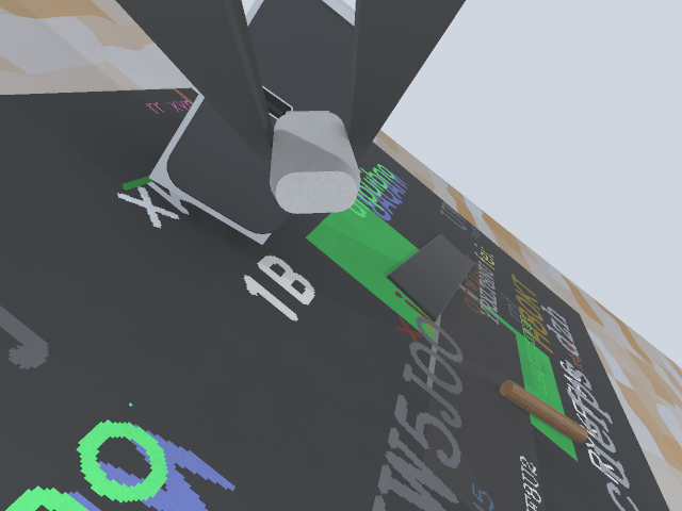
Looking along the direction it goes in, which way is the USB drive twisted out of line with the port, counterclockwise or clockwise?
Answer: It's twisted 37° counterclockwise out of line.

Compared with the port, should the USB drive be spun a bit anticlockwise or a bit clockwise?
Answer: clockwise

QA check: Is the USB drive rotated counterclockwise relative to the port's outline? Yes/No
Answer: Yes

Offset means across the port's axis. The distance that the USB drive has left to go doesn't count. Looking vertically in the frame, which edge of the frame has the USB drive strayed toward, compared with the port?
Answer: The bottom edge

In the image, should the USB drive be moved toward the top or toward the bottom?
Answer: Top

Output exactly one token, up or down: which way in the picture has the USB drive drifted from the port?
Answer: down

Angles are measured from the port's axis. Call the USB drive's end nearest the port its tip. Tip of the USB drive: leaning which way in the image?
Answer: Left

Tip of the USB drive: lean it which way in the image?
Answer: Right

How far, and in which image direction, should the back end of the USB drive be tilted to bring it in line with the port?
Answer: 3° to the left

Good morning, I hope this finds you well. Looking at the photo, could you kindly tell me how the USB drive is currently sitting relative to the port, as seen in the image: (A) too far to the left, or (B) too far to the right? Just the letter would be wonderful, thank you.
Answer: B

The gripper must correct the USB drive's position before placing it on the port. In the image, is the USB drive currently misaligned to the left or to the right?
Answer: To the right

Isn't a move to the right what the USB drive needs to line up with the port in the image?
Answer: No
